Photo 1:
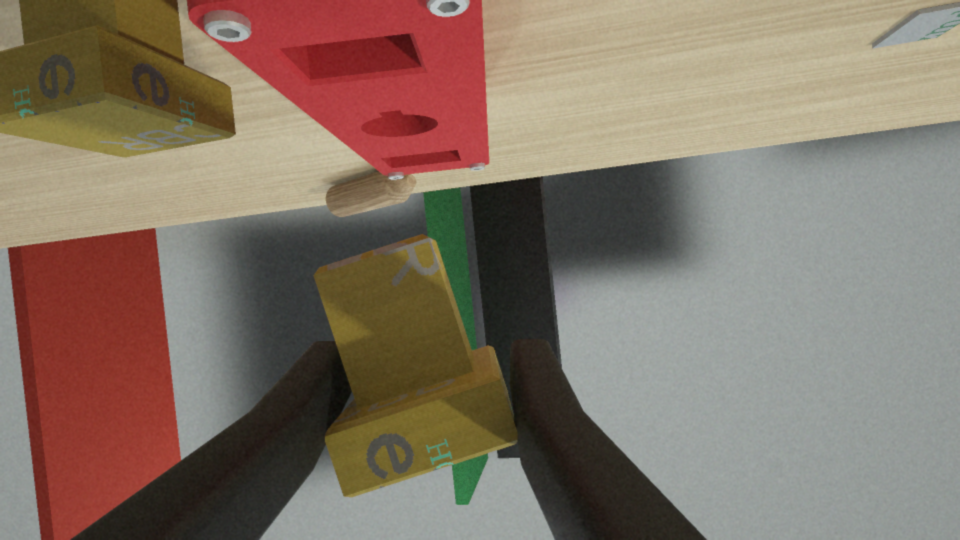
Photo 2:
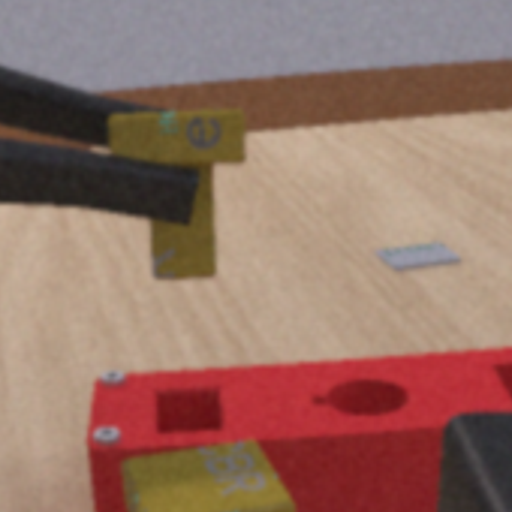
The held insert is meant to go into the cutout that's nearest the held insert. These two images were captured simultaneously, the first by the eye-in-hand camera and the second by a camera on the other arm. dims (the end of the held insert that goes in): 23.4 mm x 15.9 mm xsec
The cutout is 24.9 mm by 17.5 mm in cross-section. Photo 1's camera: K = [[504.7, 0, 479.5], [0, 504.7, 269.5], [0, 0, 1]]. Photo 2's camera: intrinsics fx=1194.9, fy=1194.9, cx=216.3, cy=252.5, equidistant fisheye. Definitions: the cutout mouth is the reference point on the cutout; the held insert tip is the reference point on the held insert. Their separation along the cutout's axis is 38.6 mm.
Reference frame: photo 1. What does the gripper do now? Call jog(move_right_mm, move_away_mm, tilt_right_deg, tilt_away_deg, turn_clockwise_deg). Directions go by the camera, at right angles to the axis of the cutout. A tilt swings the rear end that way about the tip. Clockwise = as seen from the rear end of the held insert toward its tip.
jog(-0.4, -1.6, -12, 2, -2)
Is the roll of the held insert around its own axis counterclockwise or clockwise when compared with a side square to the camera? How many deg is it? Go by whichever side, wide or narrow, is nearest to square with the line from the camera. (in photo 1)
counterclockwise, 10°
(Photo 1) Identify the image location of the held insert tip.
(377, 251)
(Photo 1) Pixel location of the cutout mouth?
(355, 62)
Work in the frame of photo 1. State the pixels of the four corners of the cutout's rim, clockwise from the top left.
(276, 51), (408, 35), (422, 71), (310, 84)
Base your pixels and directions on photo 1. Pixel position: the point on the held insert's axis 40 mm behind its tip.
(437, 432)
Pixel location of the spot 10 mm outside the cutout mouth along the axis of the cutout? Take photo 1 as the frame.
(360, 111)
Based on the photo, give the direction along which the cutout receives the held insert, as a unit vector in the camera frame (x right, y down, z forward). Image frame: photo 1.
[-0.10, -0.99, -0.01]
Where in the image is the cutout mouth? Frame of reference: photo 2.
(188, 409)
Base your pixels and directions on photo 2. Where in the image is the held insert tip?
(186, 273)
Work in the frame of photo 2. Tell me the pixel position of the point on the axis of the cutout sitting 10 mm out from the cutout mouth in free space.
(186, 375)
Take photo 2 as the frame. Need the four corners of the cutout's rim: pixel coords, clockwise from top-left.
(156, 391), (219, 387), (223, 428), (156, 432)
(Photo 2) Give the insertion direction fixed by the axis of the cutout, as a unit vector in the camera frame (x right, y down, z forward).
[0.05, 0.95, 0.32]
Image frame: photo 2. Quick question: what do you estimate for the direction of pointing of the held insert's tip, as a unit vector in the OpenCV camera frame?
[0.04, 0.99, 0.11]
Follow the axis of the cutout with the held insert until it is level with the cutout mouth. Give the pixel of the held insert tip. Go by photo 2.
(194, 408)
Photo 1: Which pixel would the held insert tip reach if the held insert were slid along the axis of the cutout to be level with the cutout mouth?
(357, 65)
